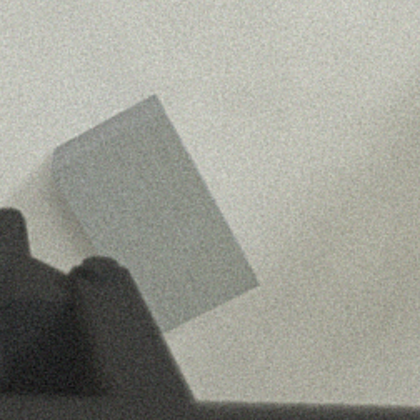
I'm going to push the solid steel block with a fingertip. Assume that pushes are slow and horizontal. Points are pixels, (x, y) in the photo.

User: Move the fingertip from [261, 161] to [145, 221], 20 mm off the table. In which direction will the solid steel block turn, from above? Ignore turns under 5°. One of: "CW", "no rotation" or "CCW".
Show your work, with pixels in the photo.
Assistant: In the photo, it goes mostly left.
The center of mass is at [152, 213]. Projected to the push's height, it's at [153, 217].
The push's line passes through the center of mass.
Pushing left, through the center of mass, slides it with almost no turn.
Answer: no rotation
